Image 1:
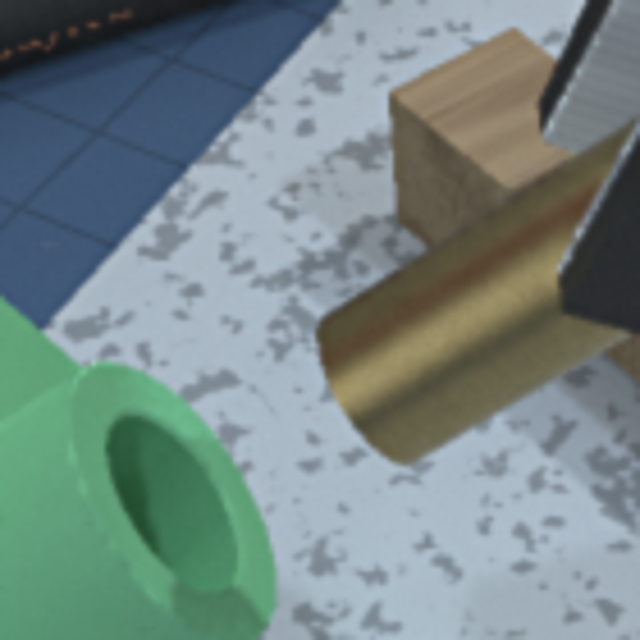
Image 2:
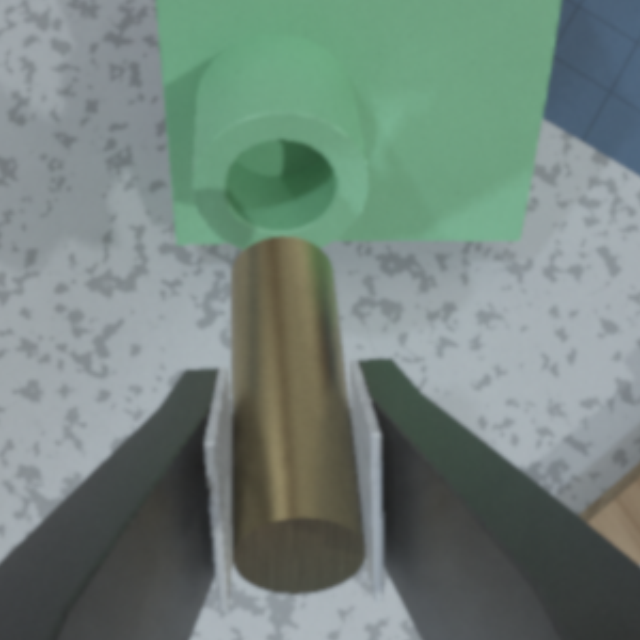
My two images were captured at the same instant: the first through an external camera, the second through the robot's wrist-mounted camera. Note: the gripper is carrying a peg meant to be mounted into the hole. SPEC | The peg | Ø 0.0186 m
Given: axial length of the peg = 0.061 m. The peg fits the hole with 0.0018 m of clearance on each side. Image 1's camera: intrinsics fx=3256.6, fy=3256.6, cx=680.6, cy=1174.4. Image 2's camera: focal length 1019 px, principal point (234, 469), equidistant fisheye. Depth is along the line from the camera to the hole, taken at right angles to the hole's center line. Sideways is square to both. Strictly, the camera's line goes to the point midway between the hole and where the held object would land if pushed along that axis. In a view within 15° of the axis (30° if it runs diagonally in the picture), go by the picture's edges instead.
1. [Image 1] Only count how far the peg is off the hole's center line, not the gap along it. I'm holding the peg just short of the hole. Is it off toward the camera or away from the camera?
It's off toward the camera.
